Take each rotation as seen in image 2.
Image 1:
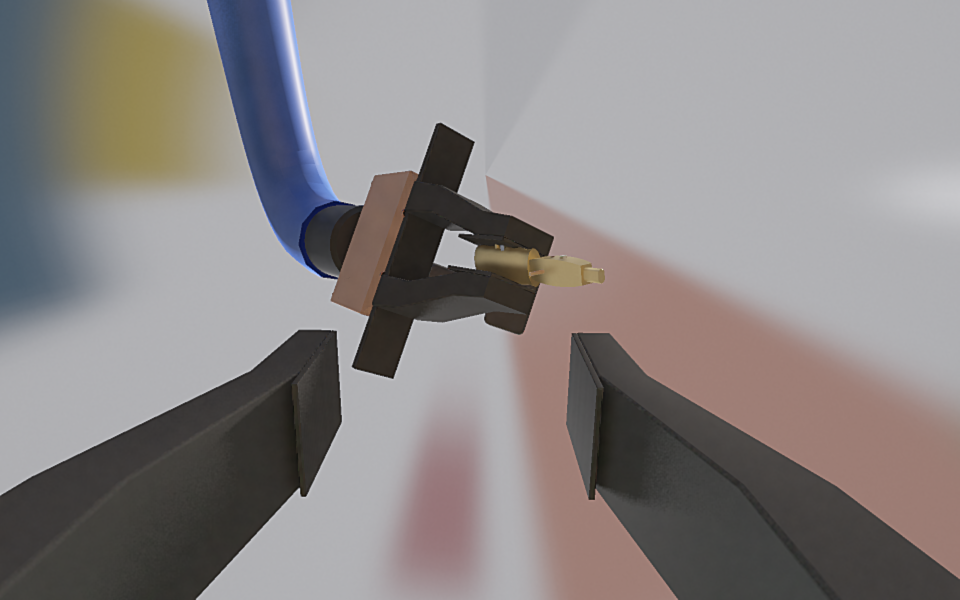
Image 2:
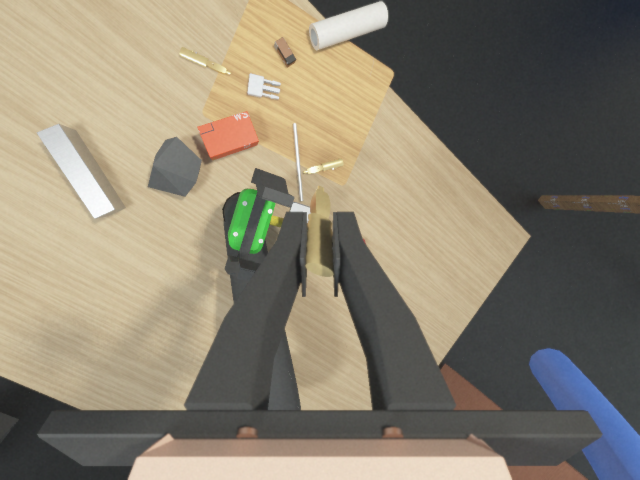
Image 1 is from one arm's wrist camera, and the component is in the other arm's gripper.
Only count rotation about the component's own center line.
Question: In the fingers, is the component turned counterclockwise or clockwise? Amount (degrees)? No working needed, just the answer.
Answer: 29 degrees clockwise
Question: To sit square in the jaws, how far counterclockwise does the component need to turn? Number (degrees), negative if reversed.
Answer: 29
